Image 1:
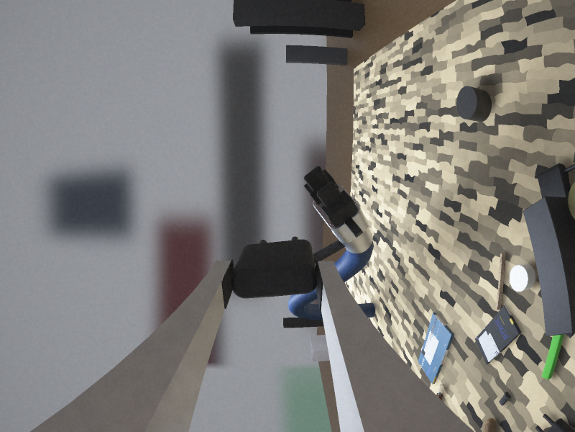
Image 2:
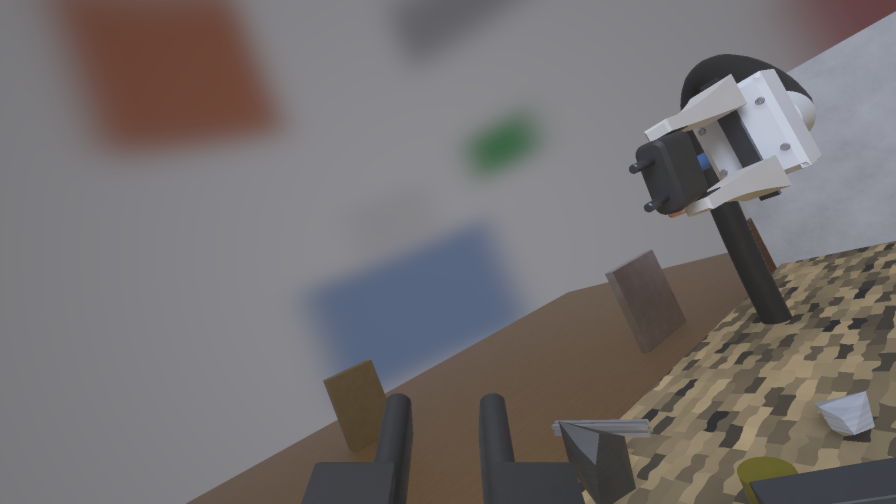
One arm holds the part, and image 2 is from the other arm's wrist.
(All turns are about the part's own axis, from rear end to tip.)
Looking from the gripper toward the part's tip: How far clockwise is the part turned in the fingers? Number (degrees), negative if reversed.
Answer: -7
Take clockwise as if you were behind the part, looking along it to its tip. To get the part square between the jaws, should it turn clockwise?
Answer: Yes
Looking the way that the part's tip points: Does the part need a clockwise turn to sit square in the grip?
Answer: Yes
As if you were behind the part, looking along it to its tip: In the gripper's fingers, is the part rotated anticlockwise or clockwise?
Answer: Anticlockwise
